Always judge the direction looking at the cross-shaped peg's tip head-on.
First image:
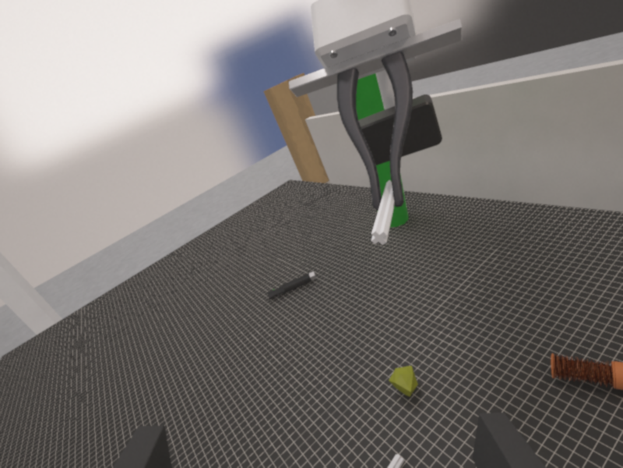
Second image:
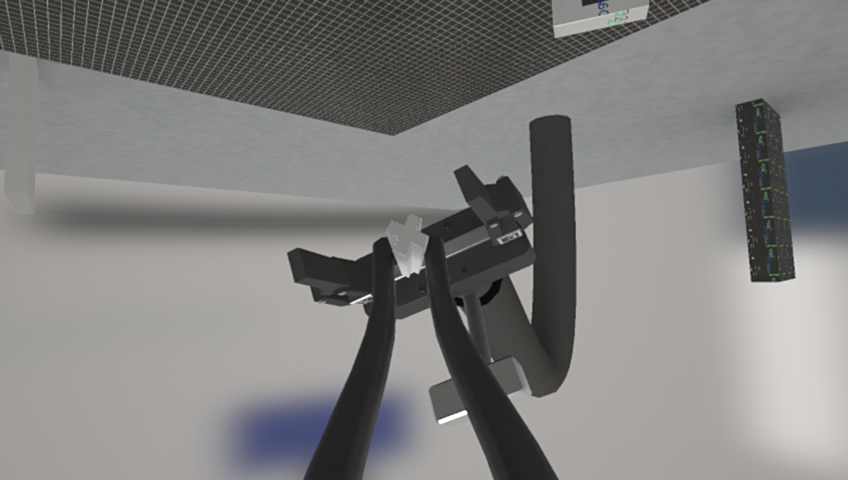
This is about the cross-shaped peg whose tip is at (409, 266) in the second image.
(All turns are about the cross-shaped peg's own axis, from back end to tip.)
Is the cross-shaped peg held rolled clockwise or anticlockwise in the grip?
anticlockwise

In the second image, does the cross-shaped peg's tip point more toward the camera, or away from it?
away
